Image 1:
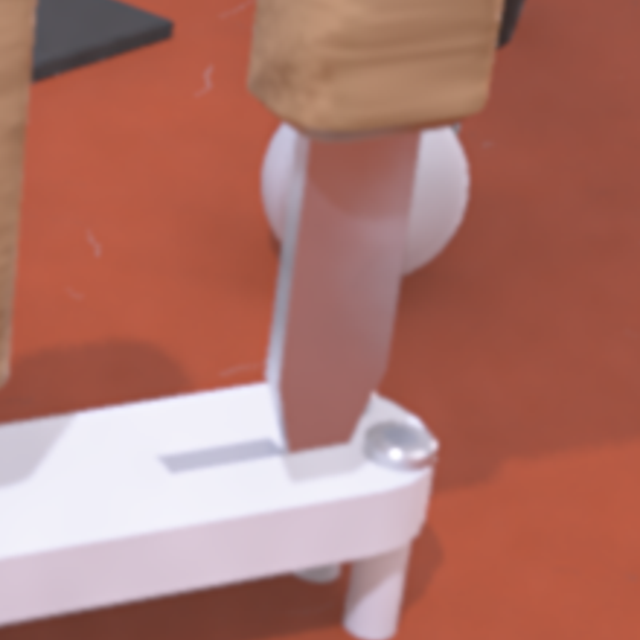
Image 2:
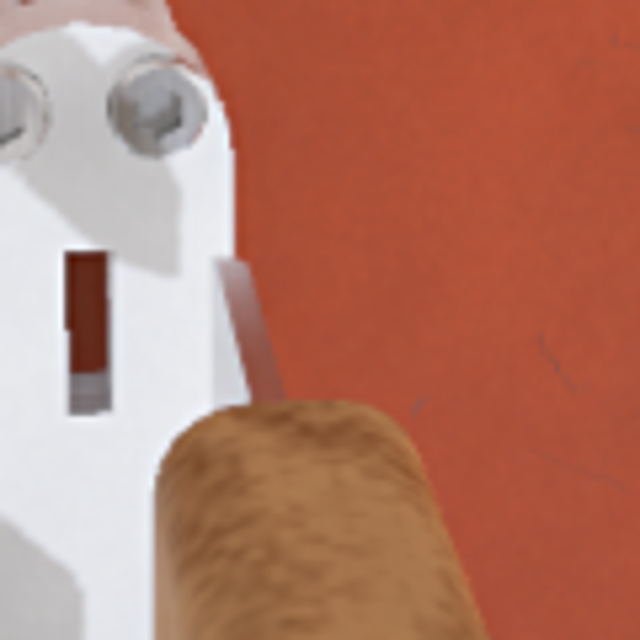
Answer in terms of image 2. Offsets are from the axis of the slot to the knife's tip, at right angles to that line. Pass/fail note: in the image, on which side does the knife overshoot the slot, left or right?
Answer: Right
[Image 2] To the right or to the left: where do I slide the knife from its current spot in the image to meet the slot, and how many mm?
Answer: To the left, 9.2 mm
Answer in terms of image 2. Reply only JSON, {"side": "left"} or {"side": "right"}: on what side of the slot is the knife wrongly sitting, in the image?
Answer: {"side": "right"}
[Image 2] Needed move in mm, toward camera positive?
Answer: -2.9 mm
